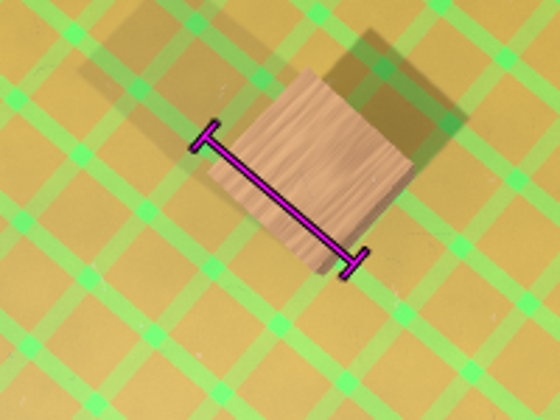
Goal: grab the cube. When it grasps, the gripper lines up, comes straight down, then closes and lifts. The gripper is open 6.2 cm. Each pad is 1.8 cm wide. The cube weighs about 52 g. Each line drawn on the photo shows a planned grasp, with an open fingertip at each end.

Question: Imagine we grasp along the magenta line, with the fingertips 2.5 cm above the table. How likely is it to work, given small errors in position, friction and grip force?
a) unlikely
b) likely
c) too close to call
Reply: b
